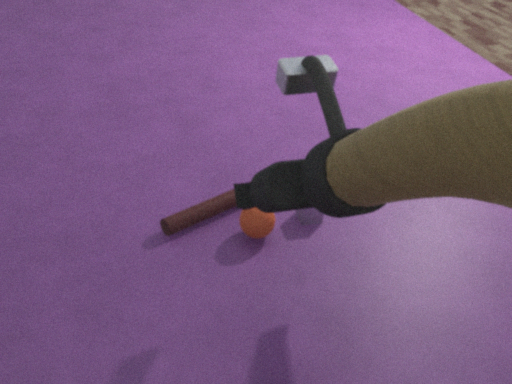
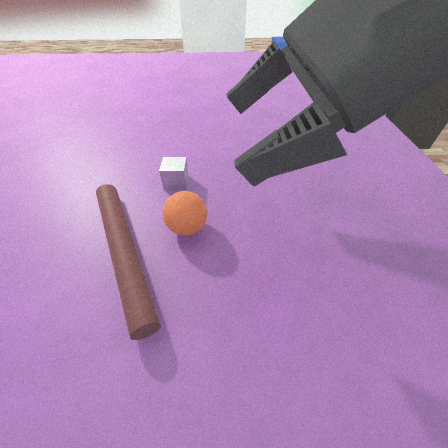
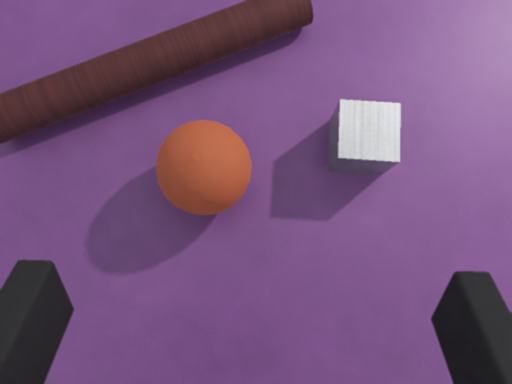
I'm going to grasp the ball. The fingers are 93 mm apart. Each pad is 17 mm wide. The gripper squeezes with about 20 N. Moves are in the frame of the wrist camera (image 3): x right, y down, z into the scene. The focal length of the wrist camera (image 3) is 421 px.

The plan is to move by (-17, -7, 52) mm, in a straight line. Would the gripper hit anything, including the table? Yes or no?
No
